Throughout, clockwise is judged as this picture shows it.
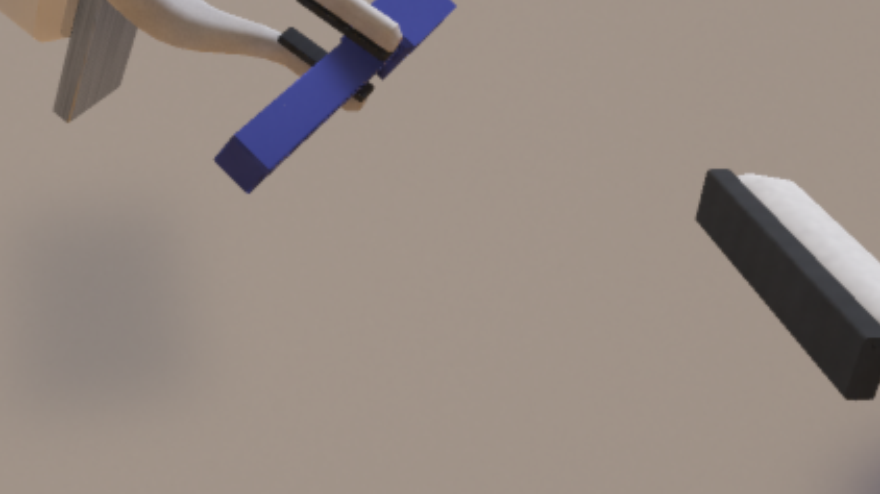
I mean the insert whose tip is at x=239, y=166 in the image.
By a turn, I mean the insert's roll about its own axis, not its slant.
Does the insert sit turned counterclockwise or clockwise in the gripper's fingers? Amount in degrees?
Clockwise, 11 degrees
